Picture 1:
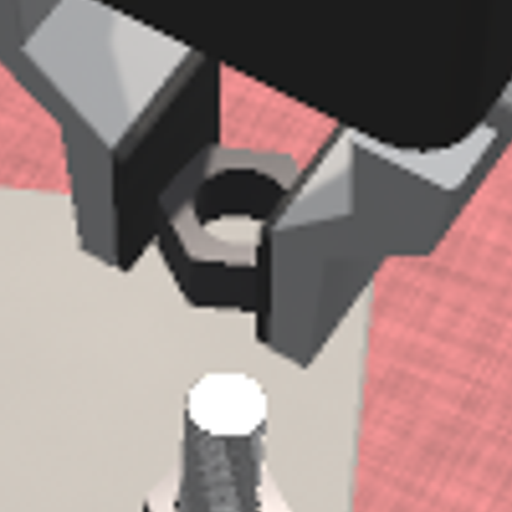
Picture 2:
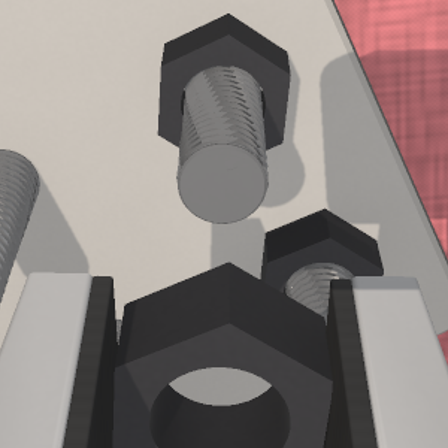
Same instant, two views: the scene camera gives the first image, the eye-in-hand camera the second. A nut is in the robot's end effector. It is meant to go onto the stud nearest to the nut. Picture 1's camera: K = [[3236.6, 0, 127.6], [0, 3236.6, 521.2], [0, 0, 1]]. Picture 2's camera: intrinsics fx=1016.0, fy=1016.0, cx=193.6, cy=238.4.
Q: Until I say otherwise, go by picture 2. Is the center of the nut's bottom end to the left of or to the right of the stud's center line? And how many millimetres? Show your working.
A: Leading end at (220, 355), stud at (222, 186)
Gap along the axis ≈ 34.9 mm
Pushed straight on, it lands at (222, 190)
Its miss has a component of 0.1 px left
Scale that way ≈ 7.8 px/mm
Offset = 0.1 / 7.8 = 0.0 mm
Answer: 0.0 mm
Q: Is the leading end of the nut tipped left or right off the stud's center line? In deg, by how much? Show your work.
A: Leading end at (220, 355)
10 mm back along its center line: (219, 422)
If it were straight, that would be at (219, 422)
The difference has a component of 0.0 px right
At about 11.07 px/mm, that's 0.0 / 11.07 = 0.0 mm
Its rear end leans asin(0.0 / 10) = 0° that way
Answer: 0°
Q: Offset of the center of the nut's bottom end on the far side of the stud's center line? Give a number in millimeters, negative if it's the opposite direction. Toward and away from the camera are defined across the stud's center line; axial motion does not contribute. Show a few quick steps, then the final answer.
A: Picture 2: leading end at (220, 355), stud at (222, 186)
Picture 1: leading end at (237, 254), stud at (227, 404)
Let g be the gap along the axis, d the offset away from picture 2's camera, and s the offset to the right in picture 2
s ≈ 0.0 mm
In picture 2 it looks 16.7 mm out along the axis: 0.46 g + 0.89 d = 16.7
In picture 1 it looks 20.0 mm out along the axis: 0.59 g - 0.72 d - 0.38 s = 20.0
Solving: g = 34.8 mm, d = 0.8 mm
Answer: 0.8
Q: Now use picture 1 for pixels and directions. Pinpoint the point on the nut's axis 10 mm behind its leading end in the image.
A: (241, 206)
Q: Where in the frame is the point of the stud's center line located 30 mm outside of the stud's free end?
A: (238, 273)
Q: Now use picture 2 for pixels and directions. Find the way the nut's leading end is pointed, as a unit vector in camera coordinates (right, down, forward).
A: [0.03, -0.51, 0.86]
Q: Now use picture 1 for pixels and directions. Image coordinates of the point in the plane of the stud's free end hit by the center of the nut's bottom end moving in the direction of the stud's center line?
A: (224, 407)
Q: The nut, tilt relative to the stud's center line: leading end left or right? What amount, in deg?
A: 0°
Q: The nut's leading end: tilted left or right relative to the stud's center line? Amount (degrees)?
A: 0°
